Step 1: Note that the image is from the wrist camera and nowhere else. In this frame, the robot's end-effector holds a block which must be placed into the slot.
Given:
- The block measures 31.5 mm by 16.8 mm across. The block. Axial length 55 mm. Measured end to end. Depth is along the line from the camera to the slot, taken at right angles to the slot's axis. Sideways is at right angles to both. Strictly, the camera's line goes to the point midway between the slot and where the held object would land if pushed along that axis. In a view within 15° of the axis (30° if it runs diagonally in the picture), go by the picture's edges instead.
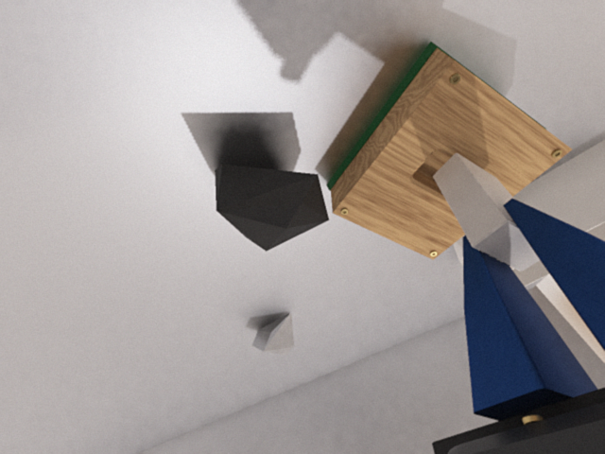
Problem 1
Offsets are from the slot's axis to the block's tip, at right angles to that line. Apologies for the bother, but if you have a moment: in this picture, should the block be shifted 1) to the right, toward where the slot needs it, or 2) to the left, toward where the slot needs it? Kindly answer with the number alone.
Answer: 2
